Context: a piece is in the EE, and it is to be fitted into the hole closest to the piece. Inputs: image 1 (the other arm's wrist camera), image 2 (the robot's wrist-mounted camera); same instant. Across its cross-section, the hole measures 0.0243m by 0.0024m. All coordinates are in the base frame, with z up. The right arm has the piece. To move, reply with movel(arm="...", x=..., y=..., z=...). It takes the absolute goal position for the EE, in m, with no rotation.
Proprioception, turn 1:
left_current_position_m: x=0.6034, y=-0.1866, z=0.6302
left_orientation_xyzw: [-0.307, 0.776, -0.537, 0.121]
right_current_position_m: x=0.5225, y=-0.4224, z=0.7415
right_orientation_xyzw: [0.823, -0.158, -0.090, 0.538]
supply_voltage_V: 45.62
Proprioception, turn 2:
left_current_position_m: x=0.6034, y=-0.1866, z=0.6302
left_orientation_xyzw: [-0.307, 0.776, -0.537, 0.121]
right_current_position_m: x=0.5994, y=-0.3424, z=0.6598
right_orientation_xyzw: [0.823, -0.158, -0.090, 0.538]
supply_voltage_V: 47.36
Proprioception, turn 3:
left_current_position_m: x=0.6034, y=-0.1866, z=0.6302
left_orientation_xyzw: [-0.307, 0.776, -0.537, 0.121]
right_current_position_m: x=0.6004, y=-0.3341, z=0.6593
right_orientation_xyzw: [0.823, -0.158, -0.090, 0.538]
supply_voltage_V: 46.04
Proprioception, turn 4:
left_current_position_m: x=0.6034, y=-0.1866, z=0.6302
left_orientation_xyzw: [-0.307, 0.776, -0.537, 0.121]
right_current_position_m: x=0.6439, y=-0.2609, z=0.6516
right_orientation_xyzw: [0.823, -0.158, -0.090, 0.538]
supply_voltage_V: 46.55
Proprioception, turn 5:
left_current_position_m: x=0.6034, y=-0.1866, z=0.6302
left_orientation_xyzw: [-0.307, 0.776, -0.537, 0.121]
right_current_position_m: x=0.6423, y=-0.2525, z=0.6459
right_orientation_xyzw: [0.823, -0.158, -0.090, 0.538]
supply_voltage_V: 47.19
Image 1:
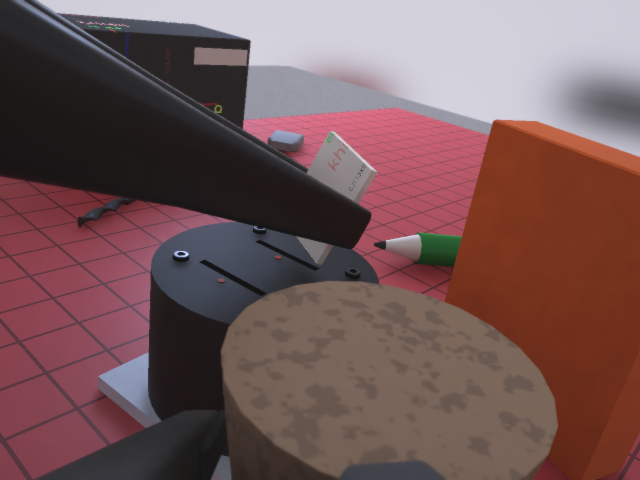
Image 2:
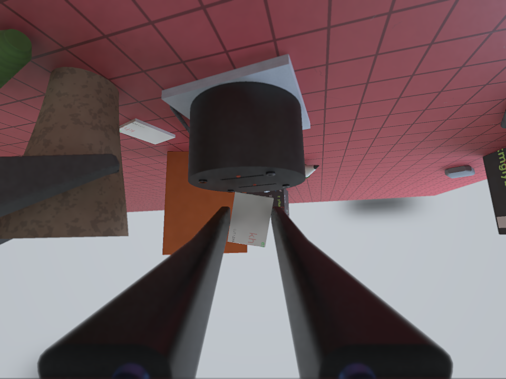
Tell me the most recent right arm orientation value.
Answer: [0.823, -0.158, -0.090, 0.538]
